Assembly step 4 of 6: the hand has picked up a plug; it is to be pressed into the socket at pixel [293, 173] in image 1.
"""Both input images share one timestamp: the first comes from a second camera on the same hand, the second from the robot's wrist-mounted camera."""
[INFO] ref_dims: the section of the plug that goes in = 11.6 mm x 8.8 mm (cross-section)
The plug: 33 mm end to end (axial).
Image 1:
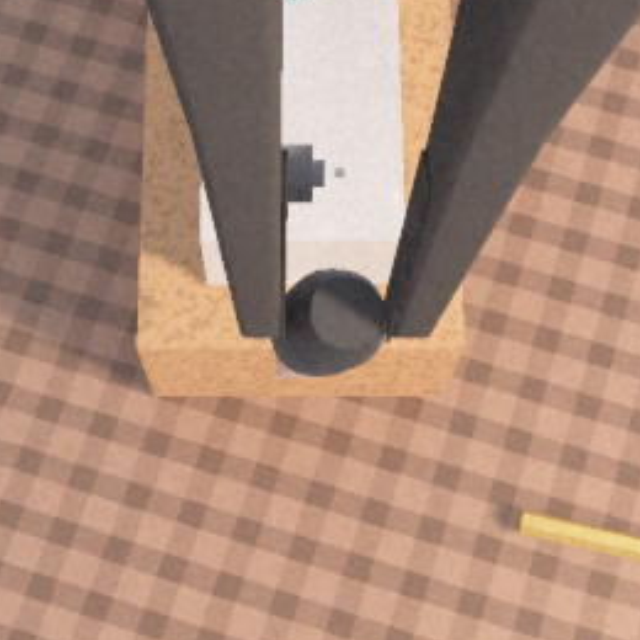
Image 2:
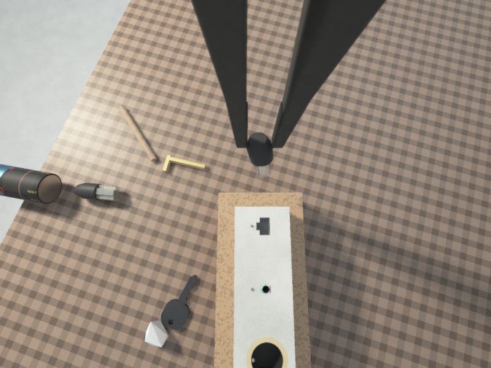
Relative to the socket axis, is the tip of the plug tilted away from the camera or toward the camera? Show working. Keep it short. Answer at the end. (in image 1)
Tip at (296, 343)
30 mm back along its center line: (340, 316)
If it were straight, that would be at (300, 264)
The difference has a component of 46.6 px toward the camera
At about 6.79 px/mm, that's 46.6 / 6.79 = 6.9 mm
Its tail end leans asin(6.9 / 30) = 13° that way, so its tip points away from the camera
Answer: Away

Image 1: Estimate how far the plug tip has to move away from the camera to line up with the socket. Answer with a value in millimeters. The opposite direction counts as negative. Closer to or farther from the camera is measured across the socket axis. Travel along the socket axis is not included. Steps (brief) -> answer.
Tip at (296, 343), socket at (293, 173)
Gap along the axis ≈ 9.9 mm
Pushed straight in, it lands at (295, 363)
Its miss has a component of 189.7 px toward the camera
Scale that way ≈ 5.18 px/mm
Offset = 189.7 / 5.18 = 36.6 mm
Answer: +36.6
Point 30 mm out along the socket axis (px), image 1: (296, 72)
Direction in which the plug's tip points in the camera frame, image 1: [-0.18, -0.01, 0.98]
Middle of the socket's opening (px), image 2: (264, 226)
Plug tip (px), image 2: (264, 169)
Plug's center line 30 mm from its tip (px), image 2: (258, 142)
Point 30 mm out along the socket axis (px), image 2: (268, 222)
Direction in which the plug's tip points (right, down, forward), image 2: [0.18, 0.45, 0.88]
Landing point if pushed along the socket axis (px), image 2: (263, 173)

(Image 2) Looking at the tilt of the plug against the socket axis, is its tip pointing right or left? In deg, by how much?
Right, 10°
